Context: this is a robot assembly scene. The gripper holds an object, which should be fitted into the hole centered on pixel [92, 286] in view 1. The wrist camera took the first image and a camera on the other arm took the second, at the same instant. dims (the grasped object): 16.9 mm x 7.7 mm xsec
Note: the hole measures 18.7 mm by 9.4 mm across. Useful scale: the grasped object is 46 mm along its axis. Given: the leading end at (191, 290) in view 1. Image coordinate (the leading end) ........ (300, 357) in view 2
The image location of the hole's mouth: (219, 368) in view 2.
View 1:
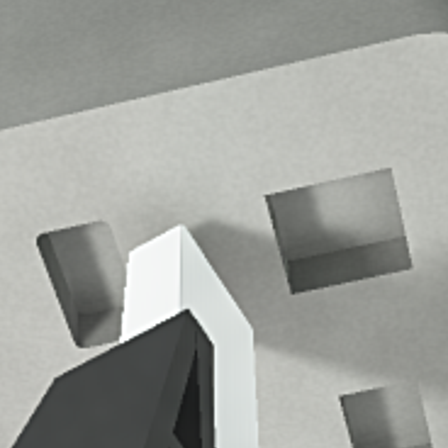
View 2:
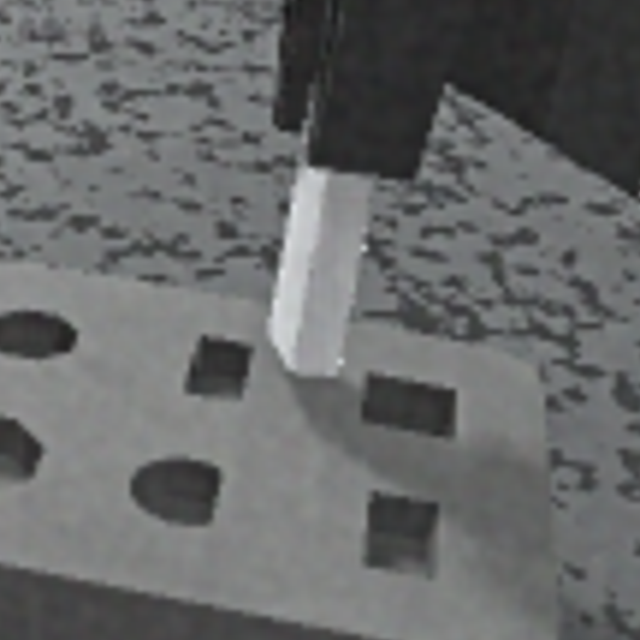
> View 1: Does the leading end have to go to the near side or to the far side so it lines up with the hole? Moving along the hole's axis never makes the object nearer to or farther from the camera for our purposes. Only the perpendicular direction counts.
far side
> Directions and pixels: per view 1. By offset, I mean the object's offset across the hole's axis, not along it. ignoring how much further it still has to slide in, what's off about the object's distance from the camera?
it's too close
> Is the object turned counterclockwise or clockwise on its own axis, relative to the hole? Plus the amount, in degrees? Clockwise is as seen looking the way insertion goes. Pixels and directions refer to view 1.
17 degrees counterclockwise
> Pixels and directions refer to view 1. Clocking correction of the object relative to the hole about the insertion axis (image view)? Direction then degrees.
CW 17 deg
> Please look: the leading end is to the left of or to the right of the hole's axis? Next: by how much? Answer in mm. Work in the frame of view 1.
12.2 mm right
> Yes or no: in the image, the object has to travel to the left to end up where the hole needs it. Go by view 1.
Yes
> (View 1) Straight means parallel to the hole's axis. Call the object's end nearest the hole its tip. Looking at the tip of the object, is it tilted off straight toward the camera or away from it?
Away
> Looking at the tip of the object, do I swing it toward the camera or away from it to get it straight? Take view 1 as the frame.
Toward
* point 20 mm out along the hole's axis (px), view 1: (87, 391)
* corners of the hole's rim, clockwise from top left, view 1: (33, 235), (107, 218), (148, 335), (77, 350)
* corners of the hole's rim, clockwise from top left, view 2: (199, 334), (254, 345), (240, 403), (181, 392)
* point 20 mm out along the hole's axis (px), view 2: (235, 258)
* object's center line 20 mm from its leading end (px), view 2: (323, 237)
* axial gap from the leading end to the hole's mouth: 4.9 mm
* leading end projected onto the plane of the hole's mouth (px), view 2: (296, 383)
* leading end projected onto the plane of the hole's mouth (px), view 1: (190, 266)
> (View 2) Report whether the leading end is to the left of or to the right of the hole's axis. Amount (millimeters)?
12.6 mm right
